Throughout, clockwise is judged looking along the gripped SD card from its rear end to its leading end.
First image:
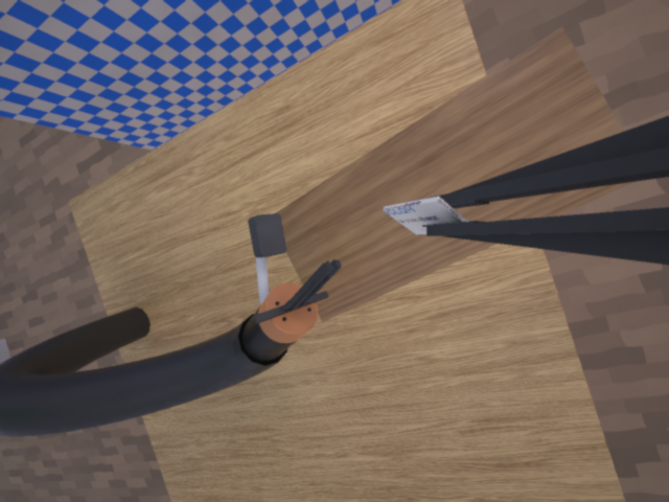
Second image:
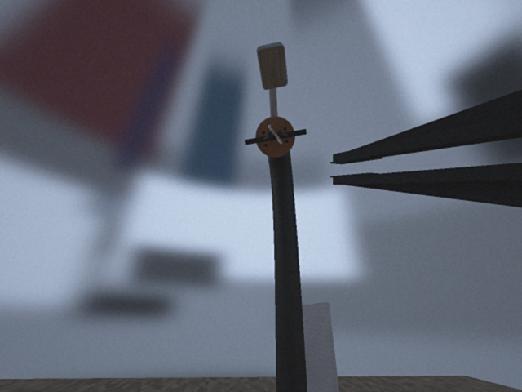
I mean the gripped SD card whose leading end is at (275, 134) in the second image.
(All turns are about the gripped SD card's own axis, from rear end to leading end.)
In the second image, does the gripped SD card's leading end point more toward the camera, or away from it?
toward

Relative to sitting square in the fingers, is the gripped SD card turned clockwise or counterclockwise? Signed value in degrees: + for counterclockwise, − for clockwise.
-27
